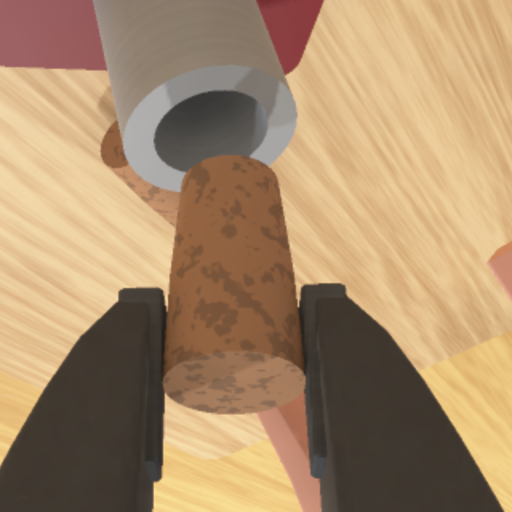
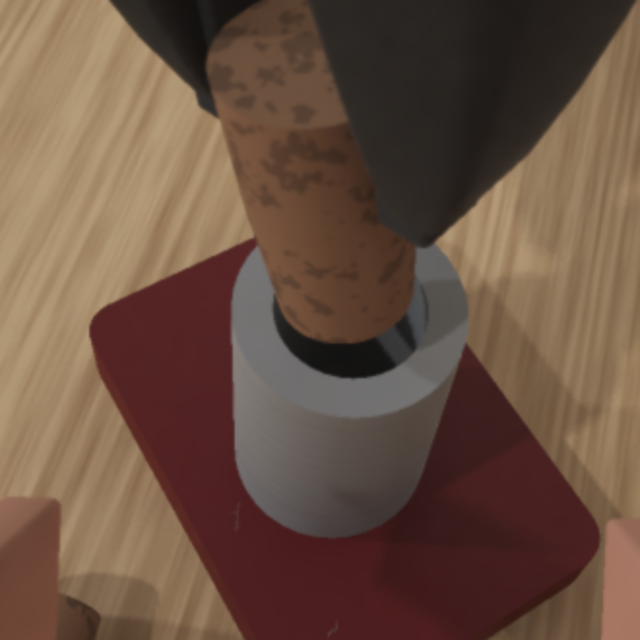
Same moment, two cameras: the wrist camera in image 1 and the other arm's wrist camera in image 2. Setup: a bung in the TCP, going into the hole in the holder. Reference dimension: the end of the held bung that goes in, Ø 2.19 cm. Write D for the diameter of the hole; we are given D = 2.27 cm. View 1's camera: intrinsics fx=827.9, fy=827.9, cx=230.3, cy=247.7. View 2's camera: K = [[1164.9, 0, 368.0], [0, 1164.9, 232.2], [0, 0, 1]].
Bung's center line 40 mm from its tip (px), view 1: [234, 378]
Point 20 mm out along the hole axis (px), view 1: [234, 213]
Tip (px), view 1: [230, 187]

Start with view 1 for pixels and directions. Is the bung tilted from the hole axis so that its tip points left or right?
Right

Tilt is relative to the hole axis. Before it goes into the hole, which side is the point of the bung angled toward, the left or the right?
It's angled toward the right.

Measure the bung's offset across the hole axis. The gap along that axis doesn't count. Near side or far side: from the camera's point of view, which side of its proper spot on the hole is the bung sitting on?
Far side

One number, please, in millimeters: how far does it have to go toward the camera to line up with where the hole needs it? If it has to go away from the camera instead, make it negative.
+4 mm
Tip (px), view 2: [345, 287]
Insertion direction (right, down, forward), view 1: [-0.22, -0.79, 0.57]
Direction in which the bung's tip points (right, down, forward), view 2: [0.07, 0.65, 0.75]
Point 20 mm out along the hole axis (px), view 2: [362, 232]
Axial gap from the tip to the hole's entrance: 11 mm
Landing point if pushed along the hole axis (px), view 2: [340, 327]
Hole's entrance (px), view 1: [211, 134]
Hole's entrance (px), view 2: [351, 307]
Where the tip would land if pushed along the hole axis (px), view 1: [217, 145]

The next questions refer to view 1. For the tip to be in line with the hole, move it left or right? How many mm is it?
0 mm

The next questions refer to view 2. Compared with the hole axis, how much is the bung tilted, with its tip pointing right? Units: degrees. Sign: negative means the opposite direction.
10

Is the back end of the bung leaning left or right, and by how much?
Left, 10°
